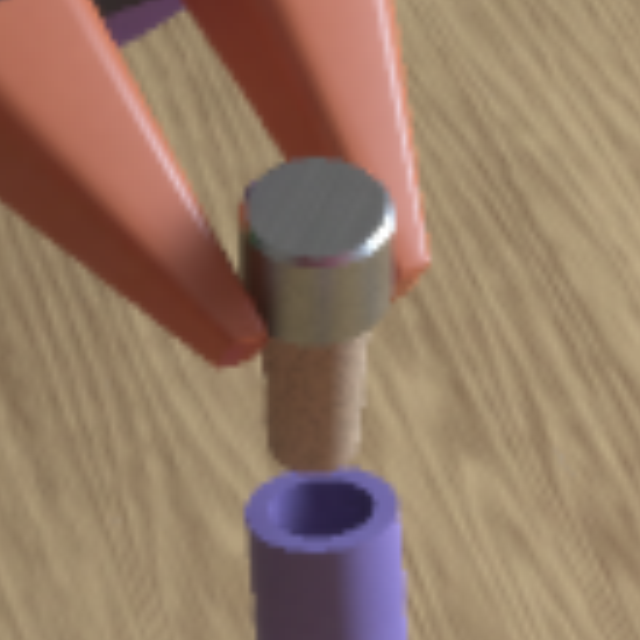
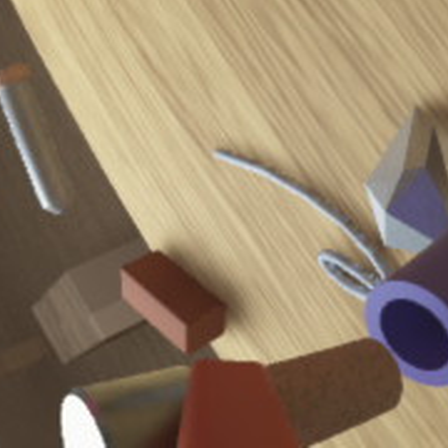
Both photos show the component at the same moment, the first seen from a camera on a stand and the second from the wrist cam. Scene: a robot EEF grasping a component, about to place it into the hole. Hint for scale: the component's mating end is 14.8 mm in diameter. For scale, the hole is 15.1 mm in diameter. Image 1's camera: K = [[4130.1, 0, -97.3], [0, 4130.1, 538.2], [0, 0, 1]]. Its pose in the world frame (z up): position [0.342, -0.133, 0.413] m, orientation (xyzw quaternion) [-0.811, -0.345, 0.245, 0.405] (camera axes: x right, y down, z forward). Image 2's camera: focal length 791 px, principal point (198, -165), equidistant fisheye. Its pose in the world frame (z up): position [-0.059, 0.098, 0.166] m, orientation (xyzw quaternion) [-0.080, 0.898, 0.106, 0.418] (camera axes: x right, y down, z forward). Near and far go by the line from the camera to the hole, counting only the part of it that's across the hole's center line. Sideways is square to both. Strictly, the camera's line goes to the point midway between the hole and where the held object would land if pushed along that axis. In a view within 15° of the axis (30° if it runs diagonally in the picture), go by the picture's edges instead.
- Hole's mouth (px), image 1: (321, 508)
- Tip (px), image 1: (312, 440)
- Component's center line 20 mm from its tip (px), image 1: (314, 344)
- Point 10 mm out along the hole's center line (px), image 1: (317, 449)
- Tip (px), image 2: (374, 374)
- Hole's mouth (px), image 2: (414, 335)
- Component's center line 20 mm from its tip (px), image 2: (265, 413)
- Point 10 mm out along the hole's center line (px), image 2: (375, 367)
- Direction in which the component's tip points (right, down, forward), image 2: [0.88, 0.07, 0.46]
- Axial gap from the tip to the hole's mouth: 11.1 mm
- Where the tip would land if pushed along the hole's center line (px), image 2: (418, 338)
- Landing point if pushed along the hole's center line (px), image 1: (317, 505)

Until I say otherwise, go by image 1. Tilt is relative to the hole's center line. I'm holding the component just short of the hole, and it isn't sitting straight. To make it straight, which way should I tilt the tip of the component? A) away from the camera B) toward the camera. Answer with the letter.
B

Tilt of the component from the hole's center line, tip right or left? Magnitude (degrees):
3° left

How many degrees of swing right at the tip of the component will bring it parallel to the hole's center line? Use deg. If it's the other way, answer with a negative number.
3

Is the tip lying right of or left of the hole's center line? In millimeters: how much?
0.5 mm left
